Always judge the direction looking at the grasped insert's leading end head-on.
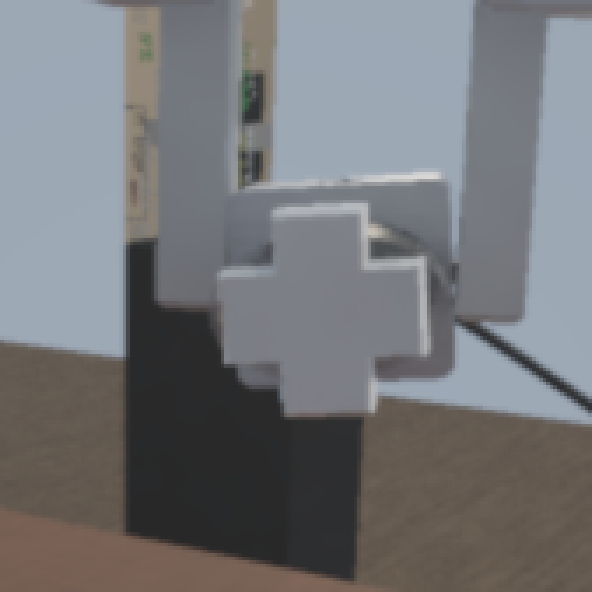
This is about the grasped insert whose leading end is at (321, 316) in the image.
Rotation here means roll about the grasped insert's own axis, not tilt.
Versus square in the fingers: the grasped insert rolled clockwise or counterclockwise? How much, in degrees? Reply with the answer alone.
Counterclockwise, 6 deg
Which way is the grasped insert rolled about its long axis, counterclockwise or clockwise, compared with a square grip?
Counterclockwise
